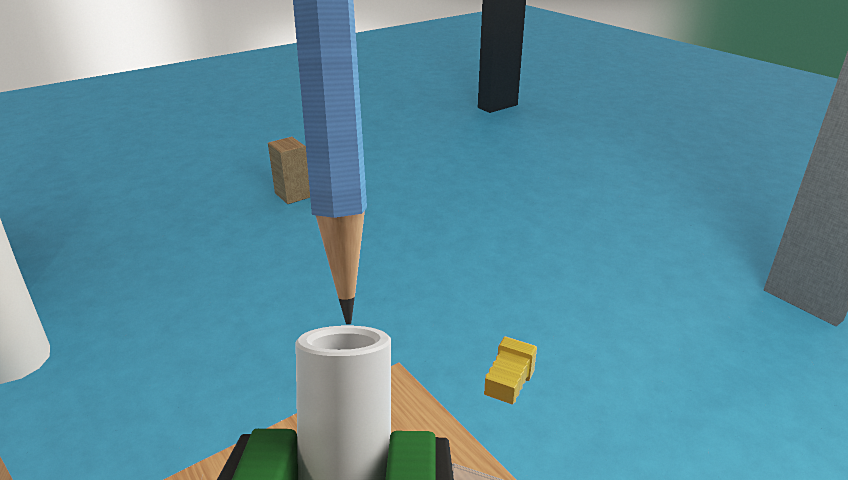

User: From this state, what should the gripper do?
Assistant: Swing the gripped pencil's rear end 4 deg right and 7 deg farther from the camera, pivoting on its leading end. Shift the gripped pencil 0.7 mm left and 4.0 mm farther from the camera. Then slide it straight in.
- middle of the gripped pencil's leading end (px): [348, 323]
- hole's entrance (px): [343, 338]
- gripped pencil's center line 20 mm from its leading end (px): [338, 190]
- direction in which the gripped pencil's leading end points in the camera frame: [0.04, 0.97, 0.26]
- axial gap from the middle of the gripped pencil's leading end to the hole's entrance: 3.4 mm
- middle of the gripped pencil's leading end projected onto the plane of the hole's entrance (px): [348, 346]
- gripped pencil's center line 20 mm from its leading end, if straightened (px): [347, 188]
